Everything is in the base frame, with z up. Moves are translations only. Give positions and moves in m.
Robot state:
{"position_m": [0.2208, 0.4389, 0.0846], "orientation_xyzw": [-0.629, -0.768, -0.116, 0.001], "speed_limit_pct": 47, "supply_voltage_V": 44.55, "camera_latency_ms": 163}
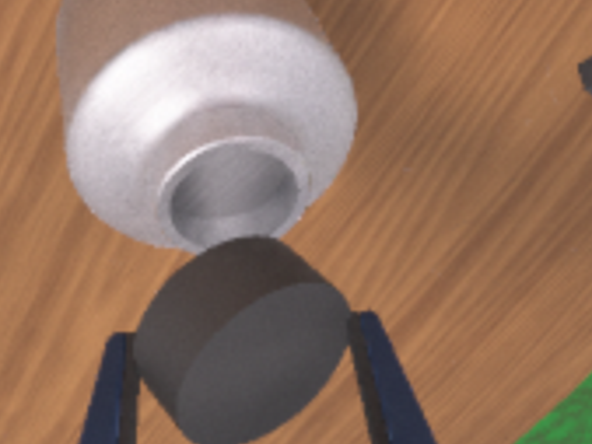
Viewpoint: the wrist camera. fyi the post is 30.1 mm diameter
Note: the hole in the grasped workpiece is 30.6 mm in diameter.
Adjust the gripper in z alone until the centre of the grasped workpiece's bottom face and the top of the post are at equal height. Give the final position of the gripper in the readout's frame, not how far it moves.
[0.2208, 0.4389, 0.0655]

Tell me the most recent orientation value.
[-0.629, -0.768, -0.116, 0.001]

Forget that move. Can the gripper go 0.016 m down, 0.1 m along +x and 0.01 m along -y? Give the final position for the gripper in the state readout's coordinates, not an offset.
[0.3208, 0.4289, 0.0686]
